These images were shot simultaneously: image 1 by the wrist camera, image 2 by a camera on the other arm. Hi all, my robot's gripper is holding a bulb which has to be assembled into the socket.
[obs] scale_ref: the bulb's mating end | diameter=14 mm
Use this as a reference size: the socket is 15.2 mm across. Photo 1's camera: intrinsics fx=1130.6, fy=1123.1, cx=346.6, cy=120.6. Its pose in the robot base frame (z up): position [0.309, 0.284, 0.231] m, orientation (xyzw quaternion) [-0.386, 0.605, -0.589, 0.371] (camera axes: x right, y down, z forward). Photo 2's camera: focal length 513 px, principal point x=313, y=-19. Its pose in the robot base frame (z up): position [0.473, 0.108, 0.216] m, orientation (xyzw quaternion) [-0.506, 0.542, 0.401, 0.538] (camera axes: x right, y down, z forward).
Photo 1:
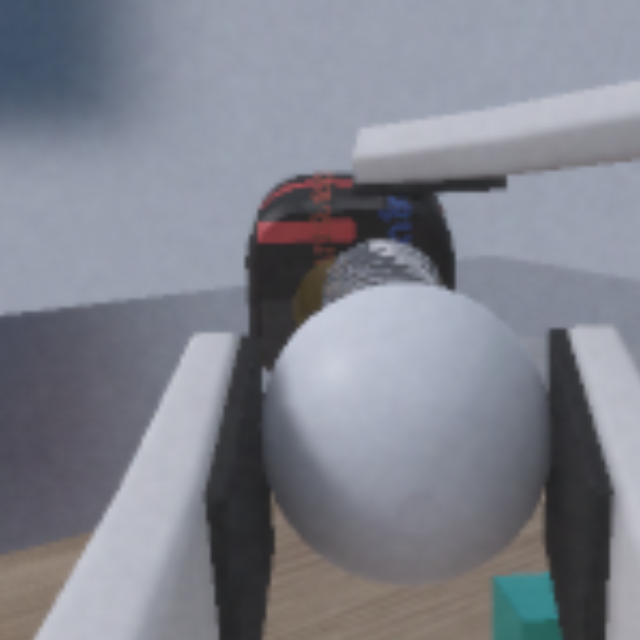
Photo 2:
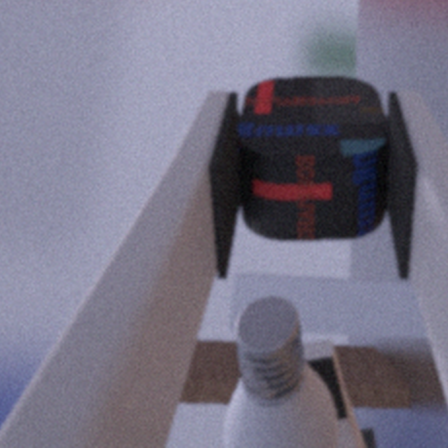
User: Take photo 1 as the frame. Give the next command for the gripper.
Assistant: Swing the bulb's rear end 2° left and 5° to the near side, pivoting on its leading end. Shift the bulb 4.2 mm left and 11.5 mm to the far side. Then guide it straight in.
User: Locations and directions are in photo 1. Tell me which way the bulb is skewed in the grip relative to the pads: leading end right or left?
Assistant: left
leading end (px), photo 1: x=382, y=294
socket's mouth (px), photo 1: x=348, y=308
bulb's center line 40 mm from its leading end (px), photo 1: x=417, y=496
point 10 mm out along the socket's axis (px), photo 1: x=348, y=333
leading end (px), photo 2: x=267, y=321
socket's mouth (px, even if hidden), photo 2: x=321, y=189
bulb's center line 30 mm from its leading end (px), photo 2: x=281, y=430
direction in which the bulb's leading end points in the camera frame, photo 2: [-0.09, -0.97, -0.23]
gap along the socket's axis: 29.0 mm
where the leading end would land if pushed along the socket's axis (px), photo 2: x=263, y=205
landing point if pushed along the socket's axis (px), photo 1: x=376, y=228
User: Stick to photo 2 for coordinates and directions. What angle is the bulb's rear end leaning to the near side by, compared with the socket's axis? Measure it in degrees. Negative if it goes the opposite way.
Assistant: 2
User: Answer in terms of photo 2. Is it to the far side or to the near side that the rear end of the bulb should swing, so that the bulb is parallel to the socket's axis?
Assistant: far side
